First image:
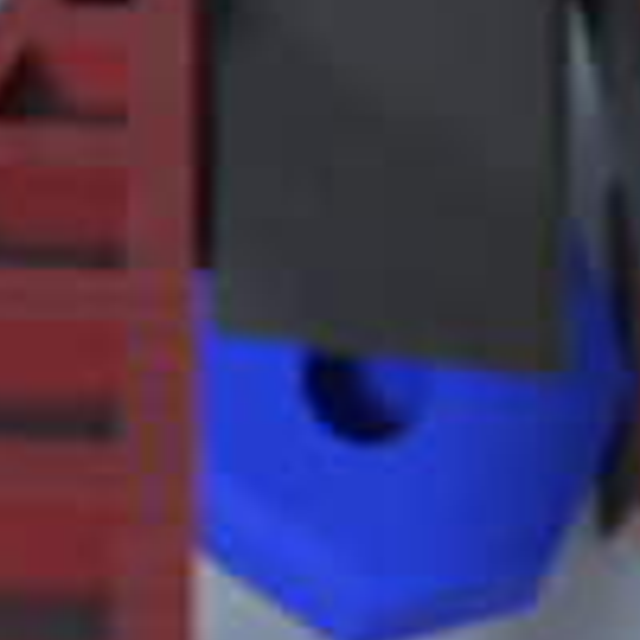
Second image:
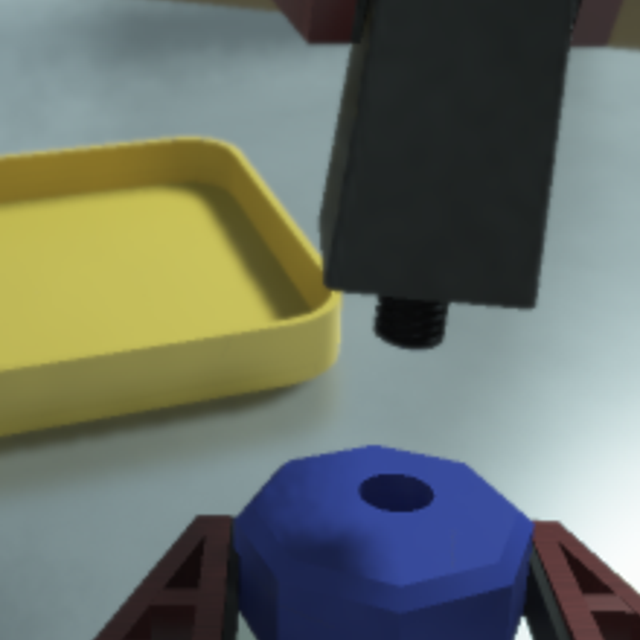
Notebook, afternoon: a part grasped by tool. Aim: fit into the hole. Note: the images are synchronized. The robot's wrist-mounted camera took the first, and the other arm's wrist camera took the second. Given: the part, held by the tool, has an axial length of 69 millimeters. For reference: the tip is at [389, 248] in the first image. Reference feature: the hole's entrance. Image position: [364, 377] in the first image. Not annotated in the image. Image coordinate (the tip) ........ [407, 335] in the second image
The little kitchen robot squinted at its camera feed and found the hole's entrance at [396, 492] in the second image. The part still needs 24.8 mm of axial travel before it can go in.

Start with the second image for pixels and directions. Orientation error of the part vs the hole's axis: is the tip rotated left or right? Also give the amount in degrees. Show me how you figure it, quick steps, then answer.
Tip at [407, 335]
30 mm back along its center line: [442, 120]
If it were straight, that would be at [421, 115]
The difference has a component of 20.8 px right
At about 7.99 px/mm, that's 20.8 / 7.99 = 2.6 mm
Its back end leans asin(2.6 / 30) = 5° that way, so its tip points left
Answer: Left, 5°

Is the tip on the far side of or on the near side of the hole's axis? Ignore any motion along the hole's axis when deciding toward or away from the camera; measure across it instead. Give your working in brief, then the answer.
The second image: tip at [407, 335], hole at [396, 492]
The first image: tip at [389, 248], hole at [364, 377]
Let g be the gap along the axis, d the offset away from the second image's camera, and s the offset to the right in the second image
s ≈ 0.3 mm
In the second image it looks 20.9 mm out along the axis: 0.87 g + 0.49 d = 20.9
In the first image it looks 9.3 mm out along the axis: 0.32 g - 0.95 d - 0.01 s = 9.3
Solving: g = 24.8 mm, d = -1.4 mm
Answer: Near side

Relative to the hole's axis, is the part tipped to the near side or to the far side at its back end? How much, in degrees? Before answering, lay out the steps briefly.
Tip at [407, 335]
30 mm back along its center line: [442, 120]
If it were straight, that would be at [421, 115]
The difference has a component of 2.7 px to the near side
At about 1.42 px/mm, that's 2.7 / 1.42 = 1.9 mm
Its back end leans asin(1.9 / 30) = 4° that way, so its tip points to the far side
Answer: Near side, 4°
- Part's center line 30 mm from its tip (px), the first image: [396, 47]
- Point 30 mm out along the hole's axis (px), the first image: [395, 241]
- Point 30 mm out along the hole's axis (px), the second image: [408, 295]
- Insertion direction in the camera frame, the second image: [-0.03, 0.95, 0.30]
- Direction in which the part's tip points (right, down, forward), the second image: [-0.11, 0.92, 0.37]
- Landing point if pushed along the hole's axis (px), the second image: [397, 497]
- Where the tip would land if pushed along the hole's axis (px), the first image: [364, 359]

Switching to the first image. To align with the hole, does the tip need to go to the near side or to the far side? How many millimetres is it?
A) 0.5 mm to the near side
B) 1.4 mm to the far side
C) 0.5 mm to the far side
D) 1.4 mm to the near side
D

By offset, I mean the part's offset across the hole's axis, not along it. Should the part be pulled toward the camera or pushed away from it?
pulled
